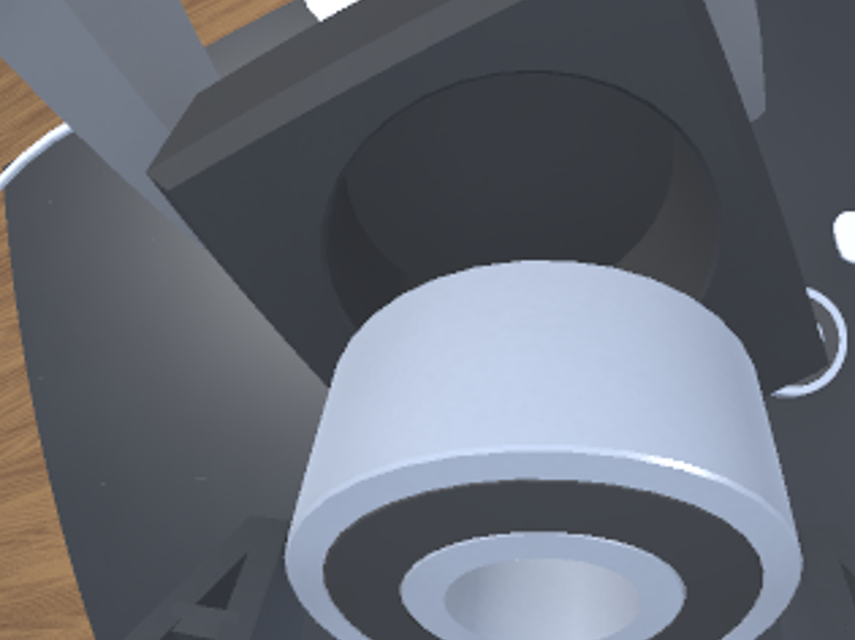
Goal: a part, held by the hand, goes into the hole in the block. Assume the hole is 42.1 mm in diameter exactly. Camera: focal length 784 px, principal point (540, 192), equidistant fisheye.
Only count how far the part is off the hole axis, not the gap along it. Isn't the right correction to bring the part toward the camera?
Yes

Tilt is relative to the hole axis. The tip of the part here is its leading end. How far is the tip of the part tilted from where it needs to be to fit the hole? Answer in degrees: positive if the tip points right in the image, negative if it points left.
+7°

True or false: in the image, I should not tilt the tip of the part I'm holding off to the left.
False
